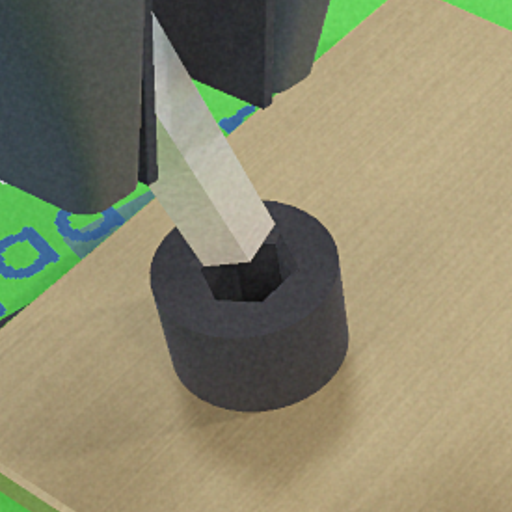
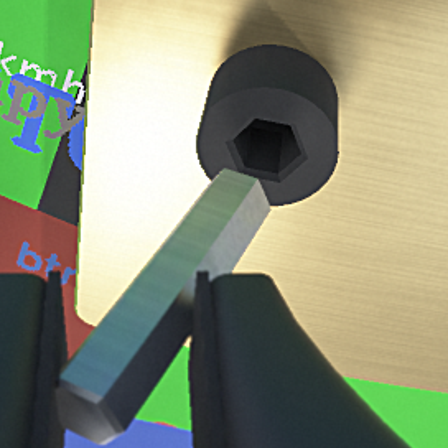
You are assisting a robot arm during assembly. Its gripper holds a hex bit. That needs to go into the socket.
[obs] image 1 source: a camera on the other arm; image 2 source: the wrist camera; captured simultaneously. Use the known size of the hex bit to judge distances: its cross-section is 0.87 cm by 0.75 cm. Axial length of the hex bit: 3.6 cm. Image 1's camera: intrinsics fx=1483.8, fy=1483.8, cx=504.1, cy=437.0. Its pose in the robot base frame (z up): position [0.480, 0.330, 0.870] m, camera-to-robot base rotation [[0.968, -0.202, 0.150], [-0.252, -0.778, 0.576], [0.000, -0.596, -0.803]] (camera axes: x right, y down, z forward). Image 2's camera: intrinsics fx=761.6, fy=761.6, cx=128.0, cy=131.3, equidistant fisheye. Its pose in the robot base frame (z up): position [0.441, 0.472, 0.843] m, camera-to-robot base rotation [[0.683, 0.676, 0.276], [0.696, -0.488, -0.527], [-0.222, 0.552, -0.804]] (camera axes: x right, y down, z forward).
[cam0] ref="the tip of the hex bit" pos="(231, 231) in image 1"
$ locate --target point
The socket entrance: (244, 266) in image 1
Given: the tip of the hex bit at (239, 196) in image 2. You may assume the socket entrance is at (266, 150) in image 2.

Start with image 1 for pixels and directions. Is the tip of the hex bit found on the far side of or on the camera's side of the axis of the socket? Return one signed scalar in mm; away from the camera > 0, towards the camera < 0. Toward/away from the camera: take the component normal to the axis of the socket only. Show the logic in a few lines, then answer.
Image 1: tip at (231, 231), socket at (244, 266)
Image 2: tip at (239, 196), socket at (266, 150)
Let g be the gap along the axis, d the offset away from image 1's camera, and s the offset to the right in image 1
s ≈ -0.6 mm
In image 1 it looks 3.4 mm out along the axis: 0.7 g + 0.72 d = 3.4
In image 2 it looks 5.9 mm out along the axis: 0.58 g - 0.57 d + 0.58 s = 5.9
Solving: g = 7.9 mm, d = -2.9 mm
Final answer: -2.9

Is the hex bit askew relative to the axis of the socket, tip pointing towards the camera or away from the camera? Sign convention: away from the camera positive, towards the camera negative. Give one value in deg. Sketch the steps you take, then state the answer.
Tip at (231, 231)
10 mm back along its center line: (193, 171)
If it were straight, that would be at (214, 149)
The difference has a component of 14.6 px towards the camera
At about 7.91 px/mm, that's 14.6 / 7.91 = 1.8 mm
Its rear end leans asin(1.8 / 10) = 10° that way, so its tip points away from the camera
Final answer: 10

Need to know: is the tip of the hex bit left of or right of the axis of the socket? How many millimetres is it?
0.6 mm left

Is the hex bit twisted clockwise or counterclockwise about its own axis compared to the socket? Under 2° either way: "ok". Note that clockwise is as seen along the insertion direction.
counterclockwise

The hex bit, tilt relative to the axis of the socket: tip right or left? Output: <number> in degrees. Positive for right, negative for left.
12

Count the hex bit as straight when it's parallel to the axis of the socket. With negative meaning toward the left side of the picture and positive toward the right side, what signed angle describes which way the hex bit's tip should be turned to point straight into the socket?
-12°
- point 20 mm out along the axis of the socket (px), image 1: (212, 107)
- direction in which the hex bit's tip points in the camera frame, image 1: [0.16, 0.39, 0.91]
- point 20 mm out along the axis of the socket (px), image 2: (251, 257)
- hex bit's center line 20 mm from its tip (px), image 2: (164, 302)
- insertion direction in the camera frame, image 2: [0.22, -0.55, 0.80]
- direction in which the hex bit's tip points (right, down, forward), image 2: [0.49, -0.48, 0.73]
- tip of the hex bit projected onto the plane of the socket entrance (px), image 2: (245, 158)
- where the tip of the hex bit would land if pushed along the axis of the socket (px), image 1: (243, 289)
